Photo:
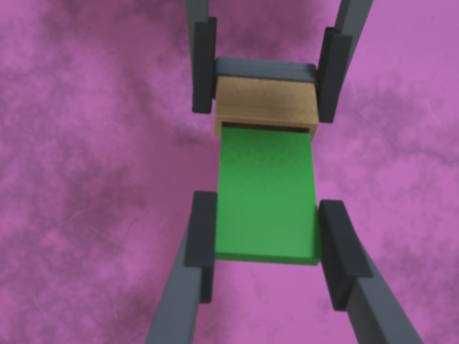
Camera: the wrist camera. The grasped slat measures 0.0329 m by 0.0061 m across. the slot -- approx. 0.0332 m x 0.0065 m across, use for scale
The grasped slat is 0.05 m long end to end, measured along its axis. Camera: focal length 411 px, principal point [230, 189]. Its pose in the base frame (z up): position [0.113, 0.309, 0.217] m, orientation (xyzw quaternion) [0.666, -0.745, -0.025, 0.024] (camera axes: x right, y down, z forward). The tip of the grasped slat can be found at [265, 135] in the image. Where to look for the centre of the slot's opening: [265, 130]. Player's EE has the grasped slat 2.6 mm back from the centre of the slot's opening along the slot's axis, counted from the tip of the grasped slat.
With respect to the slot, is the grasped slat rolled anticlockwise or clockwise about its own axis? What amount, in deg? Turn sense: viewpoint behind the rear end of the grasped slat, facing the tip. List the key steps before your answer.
Across its tip, its midline runs from [221, 132] to [308, 138]
Matched to the slot, that would run from [221, 132] to [308, 138]
So it's rolled about 0°
Final answer: 0°
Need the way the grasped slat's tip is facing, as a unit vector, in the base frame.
[0.79, -0.12, -0.60]
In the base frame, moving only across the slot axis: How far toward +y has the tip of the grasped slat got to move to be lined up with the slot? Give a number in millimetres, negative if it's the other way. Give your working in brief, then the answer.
Move to the right ≈ 0.0 mm, along [-0.09, -0.99, 0.09]
Move away from the viewer ≈ 0.0 mm, along [-0.61, -0.02, -0.79]
y: 0.0 × -0.99 + 0.0 × -0.02 = 0.0 mm
Final answer: 0.0
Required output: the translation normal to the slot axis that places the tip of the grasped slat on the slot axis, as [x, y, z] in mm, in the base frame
[0.0, 0.0, 0.0]
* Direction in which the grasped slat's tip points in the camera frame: [0.03, -0.84, 0.55]
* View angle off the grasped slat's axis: 49°
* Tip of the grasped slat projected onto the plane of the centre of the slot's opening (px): [265, 130]
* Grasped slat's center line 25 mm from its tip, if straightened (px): [265, 191]
